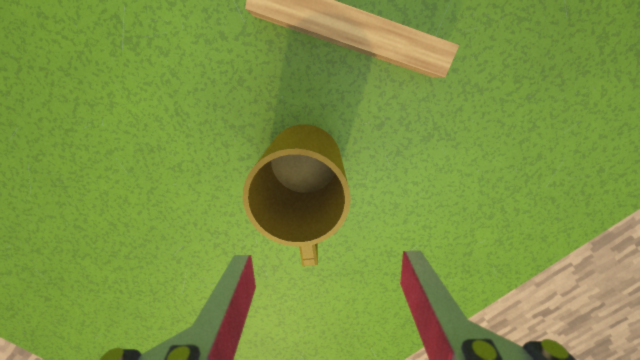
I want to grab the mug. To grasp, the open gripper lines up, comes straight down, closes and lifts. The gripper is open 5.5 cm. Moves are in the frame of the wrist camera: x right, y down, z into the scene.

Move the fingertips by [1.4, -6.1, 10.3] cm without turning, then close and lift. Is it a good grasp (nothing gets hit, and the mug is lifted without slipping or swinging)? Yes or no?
No

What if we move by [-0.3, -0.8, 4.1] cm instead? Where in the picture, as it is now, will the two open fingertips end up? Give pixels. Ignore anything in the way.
[267, 229] and [371, 226]

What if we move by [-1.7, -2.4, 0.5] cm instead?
[212, 207] and [352, 203]

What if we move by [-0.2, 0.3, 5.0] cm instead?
[272, 246] and [371, 244]

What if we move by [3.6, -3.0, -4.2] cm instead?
[370, 198] and [624, 191]

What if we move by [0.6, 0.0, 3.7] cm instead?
[283, 246] and [391, 243]

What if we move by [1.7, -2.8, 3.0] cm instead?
[304, 193] and [418, 190]

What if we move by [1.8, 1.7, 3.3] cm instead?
[305, 284] and [416, 281]

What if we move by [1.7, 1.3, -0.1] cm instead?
[300, 307] and [449, 304]
